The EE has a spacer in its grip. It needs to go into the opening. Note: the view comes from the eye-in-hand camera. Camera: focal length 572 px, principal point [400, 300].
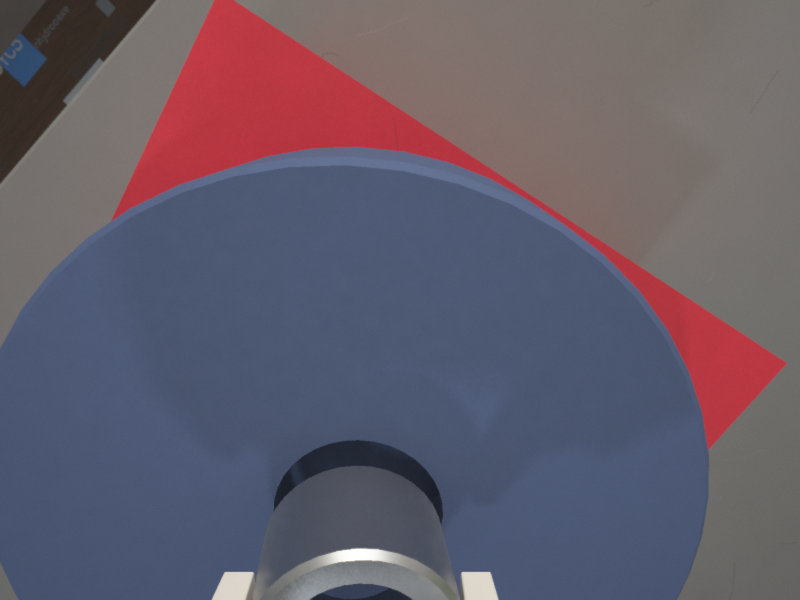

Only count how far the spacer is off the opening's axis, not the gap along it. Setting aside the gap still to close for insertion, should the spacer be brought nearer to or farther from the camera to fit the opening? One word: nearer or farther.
nearer

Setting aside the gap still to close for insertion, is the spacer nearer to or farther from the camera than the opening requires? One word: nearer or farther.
farther

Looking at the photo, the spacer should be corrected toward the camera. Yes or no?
Yes

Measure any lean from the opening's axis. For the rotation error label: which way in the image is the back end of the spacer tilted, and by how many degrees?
Right, 4.9°

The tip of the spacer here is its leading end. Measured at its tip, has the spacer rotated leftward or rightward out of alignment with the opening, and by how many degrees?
Leftward, 4.9°

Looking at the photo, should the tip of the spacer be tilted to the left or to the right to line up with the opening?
To the right.

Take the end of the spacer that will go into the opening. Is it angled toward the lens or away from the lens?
Away from the lens

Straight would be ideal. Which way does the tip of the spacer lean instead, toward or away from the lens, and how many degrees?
Away from the lens, 4.9°
